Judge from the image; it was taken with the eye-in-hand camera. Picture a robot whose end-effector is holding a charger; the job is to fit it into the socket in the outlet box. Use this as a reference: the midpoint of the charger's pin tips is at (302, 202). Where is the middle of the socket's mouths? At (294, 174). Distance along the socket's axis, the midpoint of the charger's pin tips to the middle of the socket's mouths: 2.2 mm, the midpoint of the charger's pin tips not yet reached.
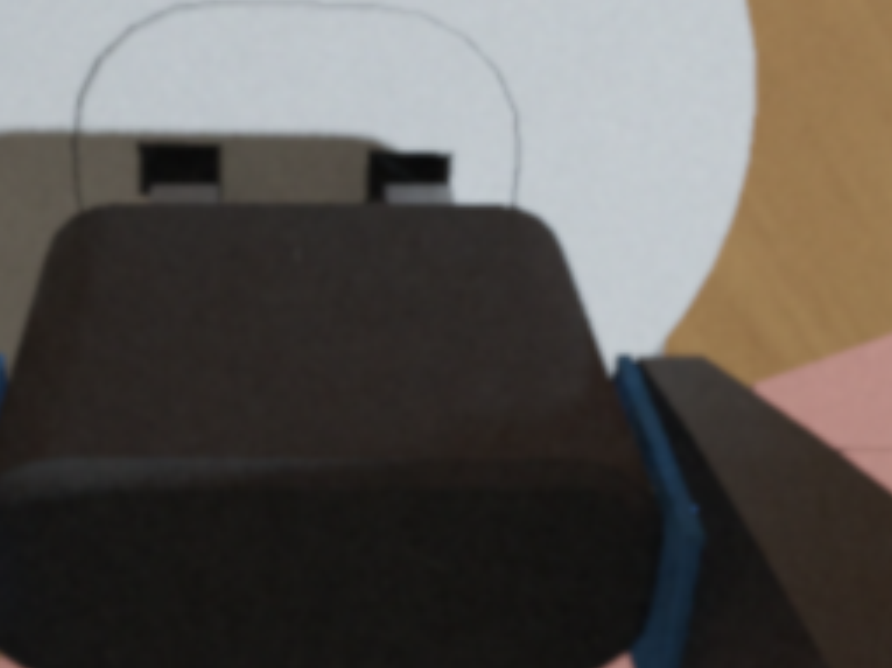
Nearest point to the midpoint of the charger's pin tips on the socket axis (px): (293, 184)
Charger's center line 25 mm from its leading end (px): (306, 342)
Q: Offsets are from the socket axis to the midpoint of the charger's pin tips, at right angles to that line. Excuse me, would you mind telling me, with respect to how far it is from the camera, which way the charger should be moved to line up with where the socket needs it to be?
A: Nearer the camera
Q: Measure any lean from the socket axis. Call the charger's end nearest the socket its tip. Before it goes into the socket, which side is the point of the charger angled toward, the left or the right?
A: It's angled toward the left.
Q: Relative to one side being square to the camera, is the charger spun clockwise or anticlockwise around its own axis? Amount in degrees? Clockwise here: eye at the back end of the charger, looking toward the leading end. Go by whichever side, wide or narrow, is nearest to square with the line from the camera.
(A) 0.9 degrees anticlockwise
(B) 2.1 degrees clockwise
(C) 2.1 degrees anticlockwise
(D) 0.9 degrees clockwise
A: B
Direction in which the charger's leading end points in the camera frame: [0.00, -0.49, 0.87]
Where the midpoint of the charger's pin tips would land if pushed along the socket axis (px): (302, 192)
